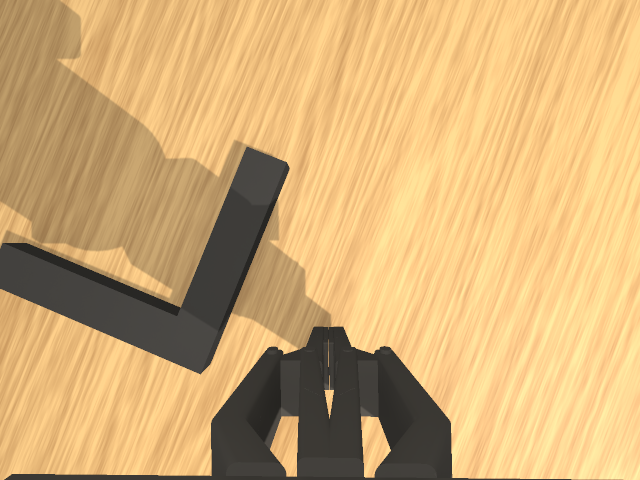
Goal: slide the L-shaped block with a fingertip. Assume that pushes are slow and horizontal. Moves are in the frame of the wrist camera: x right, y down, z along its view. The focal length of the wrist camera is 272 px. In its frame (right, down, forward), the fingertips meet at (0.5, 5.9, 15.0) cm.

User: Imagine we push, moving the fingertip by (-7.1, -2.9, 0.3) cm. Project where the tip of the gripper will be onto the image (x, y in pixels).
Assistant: (202, 292)

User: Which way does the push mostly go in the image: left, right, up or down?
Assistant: left

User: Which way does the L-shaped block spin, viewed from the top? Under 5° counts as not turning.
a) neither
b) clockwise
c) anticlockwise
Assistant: a

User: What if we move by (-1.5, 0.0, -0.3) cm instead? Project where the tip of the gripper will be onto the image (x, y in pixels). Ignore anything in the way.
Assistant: (300, 348)

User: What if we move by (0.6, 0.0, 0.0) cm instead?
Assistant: (339, 346)
